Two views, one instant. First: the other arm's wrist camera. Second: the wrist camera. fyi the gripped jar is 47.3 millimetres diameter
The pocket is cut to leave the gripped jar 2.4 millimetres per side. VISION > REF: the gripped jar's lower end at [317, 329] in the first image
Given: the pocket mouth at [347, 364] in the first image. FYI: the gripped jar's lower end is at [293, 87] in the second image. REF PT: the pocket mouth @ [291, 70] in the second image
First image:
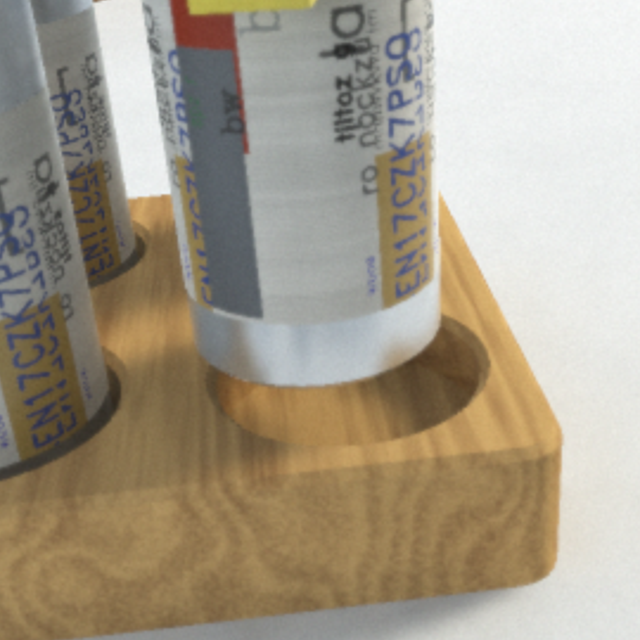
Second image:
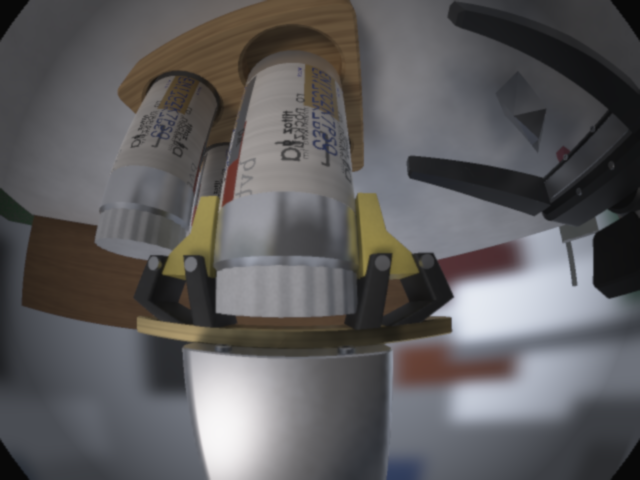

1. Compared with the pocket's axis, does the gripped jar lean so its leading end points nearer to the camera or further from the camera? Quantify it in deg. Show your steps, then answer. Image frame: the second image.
If it were straight, the gripped jar would be seen about 37° from end-on
It's seen about 37° from end-on
Its rear end leans 37 - 37 = 0°
Final answer: 0°
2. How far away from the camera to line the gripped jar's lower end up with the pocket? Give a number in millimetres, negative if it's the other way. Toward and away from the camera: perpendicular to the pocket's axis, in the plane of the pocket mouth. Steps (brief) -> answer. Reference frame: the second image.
The second image: leading end at [293, 87], pocket at [291, 70]
The first image: leading end at [317, 329], pocket at [347, 364]
Let g be the gap along the axis, d the offset away from the second image's camera, and s the offset to the right in the second image
s ≈ 2.0 mm
In the second image it looks 8.8 mm out along the axis: 0.54 g + 0.84 d - 0.01 s = 8.8
In the first image it looks 7.1 mm out along the axis: 0.86 g + 0.13 d - 0.49 s = 7.1
Solving: g = 8.6 mm, d = 4.9 mm
Final answer: -4.9
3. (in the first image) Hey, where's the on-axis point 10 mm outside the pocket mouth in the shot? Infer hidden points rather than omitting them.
[343, 319]
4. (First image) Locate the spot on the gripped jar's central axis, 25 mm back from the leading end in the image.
[306, 208]
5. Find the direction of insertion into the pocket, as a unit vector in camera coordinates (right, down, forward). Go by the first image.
[0.07, 0.88, 0.48]
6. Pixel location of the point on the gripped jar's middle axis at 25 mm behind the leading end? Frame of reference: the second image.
[291, 120]
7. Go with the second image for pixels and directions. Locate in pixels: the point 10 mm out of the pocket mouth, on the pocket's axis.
[290, 81]
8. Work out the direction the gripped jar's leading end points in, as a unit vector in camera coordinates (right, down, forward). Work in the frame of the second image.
[-0.02, -0.96, 0.27]
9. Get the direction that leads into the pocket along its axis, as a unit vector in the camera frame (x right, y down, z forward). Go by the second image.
[-0.02, -0.96, 0.27]
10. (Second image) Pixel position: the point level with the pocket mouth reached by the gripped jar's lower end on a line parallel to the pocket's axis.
[294, 78]
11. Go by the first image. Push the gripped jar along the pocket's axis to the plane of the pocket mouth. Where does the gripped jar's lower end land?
[320, 368]
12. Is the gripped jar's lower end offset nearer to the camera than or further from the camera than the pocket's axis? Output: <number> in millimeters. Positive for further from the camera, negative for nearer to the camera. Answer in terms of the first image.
-0.6
